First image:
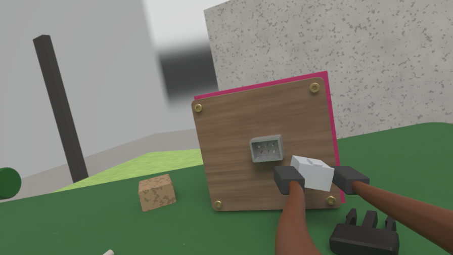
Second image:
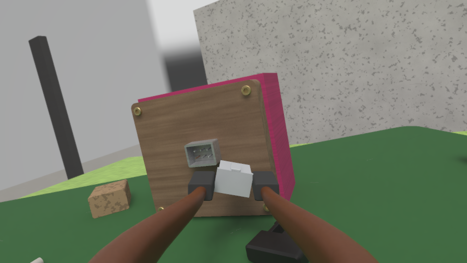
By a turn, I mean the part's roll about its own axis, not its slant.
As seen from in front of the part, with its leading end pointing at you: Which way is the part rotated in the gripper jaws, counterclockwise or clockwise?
counterclockwise
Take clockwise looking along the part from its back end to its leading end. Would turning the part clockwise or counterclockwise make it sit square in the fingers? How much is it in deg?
counterclockwise, 10°
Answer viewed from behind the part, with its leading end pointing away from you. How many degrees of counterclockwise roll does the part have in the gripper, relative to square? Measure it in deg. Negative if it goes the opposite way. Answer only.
-10
